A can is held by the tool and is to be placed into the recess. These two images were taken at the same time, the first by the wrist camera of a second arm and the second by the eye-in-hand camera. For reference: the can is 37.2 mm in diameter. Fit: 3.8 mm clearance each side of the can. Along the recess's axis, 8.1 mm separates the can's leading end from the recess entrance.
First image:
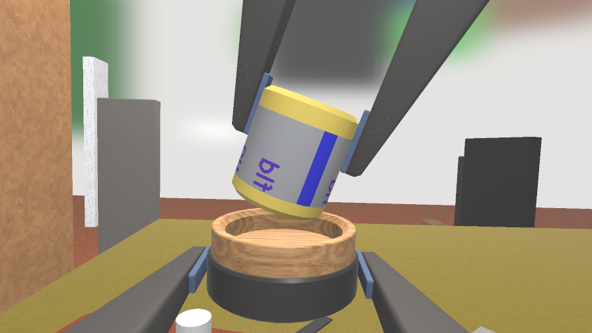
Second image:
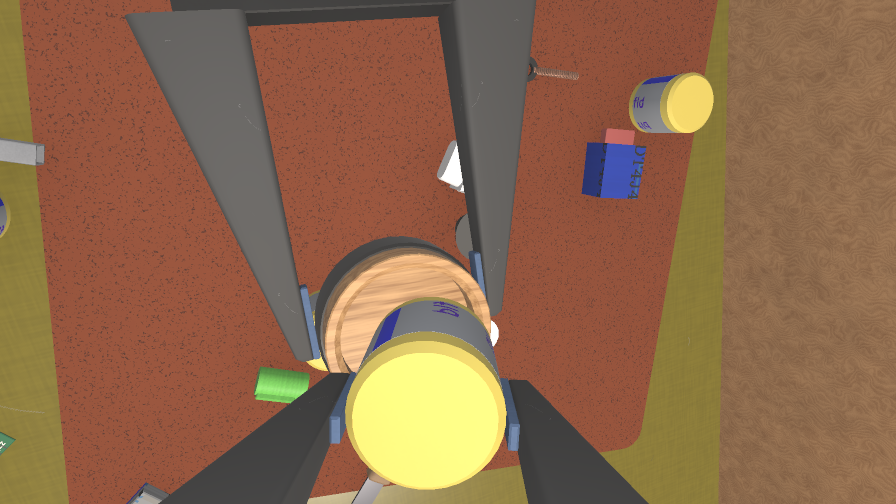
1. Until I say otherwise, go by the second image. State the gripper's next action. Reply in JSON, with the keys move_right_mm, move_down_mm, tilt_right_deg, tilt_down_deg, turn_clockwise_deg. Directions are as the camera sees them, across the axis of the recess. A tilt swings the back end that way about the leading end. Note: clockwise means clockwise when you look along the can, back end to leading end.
{"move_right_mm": -4.0, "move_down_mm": -2.6, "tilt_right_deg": 19, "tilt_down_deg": 2, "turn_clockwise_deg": 0}
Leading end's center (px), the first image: (276, 200)
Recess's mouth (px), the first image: (284, 222)
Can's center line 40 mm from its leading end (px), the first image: (312, 102)
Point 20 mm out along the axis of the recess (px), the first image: (286, 171)
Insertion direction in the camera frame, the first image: [-0.04, 0.99, 0.09]
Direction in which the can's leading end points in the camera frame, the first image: [-0.35, 0.92, 0.16]
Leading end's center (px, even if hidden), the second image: (432, 353)
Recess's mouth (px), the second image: (412, 337)
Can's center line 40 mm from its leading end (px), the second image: (425, 420)
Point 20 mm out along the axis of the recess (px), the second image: (430, 363)
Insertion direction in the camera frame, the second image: [-0.32, -0.20, 0.93]
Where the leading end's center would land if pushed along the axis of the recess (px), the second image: (424, 343)
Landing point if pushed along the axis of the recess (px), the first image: (275, 220)
